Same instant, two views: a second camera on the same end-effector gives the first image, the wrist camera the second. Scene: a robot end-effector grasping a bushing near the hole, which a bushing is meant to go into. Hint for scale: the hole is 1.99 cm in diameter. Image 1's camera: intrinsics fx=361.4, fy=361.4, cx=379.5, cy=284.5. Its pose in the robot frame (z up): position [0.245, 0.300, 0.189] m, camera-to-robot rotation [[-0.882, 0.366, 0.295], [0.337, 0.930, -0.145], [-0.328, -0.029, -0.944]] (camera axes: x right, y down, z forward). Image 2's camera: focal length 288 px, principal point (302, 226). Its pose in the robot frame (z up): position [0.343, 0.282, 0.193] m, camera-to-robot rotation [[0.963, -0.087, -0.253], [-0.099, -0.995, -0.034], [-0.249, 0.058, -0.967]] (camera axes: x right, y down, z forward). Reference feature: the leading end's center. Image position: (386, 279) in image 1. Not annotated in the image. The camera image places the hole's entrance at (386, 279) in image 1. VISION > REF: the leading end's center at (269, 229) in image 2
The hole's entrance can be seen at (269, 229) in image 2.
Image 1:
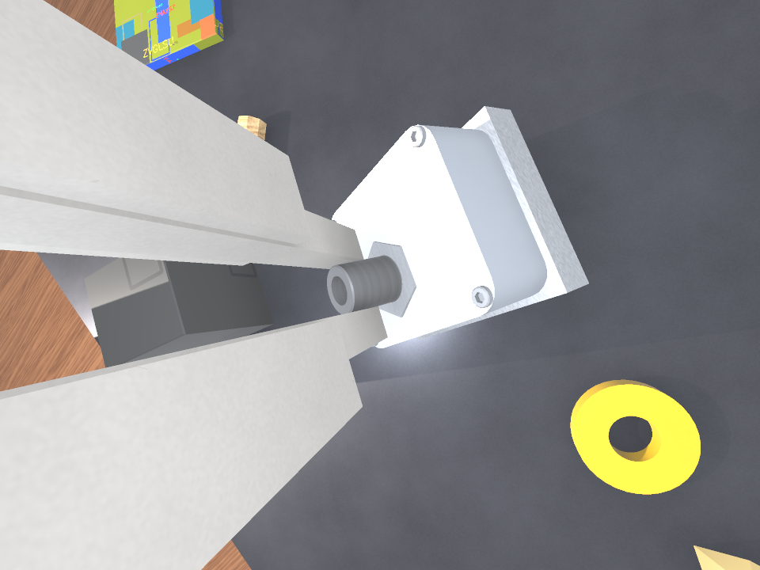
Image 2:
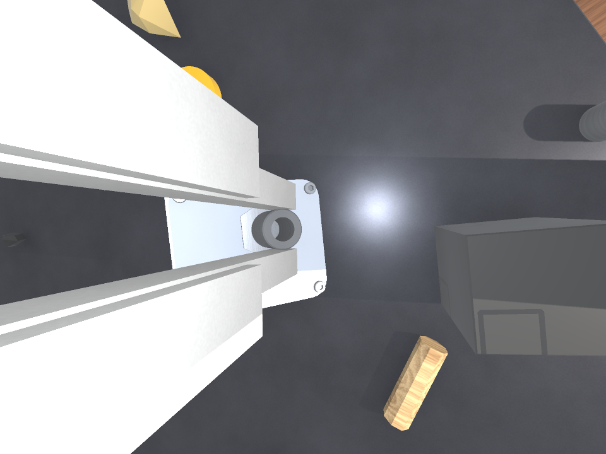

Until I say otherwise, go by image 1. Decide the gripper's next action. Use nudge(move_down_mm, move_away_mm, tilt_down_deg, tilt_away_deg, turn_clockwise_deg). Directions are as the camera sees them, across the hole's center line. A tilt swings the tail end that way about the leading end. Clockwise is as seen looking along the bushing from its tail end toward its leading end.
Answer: nudge(0.0, 0.1, 0, -1, 0)

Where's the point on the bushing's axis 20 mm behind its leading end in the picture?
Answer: (345, 289)

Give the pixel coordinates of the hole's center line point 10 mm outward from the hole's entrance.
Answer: (367, 283)

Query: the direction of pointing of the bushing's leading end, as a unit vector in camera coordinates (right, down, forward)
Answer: [0.80, -0.21, 0.57]

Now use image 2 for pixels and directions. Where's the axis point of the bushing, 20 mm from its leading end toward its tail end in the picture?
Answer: (281, 229)

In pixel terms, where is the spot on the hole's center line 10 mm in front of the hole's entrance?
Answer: (274, 229)

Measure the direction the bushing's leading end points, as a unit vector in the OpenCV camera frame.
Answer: [-0.39, 0.01, 0.92]

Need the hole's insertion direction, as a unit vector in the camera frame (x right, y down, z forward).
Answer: [-0.38, 0.01, 0.93]

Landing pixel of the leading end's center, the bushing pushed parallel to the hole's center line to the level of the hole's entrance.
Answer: (269, 229)

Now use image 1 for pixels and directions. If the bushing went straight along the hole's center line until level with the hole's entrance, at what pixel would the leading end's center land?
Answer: (386, 279)
